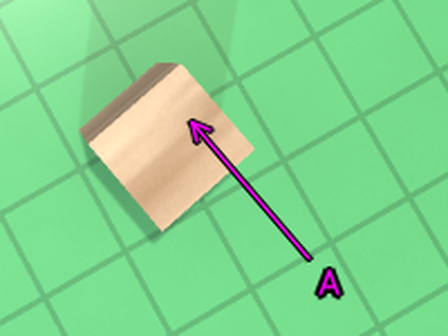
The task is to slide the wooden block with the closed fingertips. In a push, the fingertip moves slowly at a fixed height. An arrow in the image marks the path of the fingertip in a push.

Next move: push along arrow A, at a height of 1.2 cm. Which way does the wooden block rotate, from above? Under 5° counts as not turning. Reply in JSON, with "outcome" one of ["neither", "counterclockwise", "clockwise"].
{"outcome": "counterclockwise"}
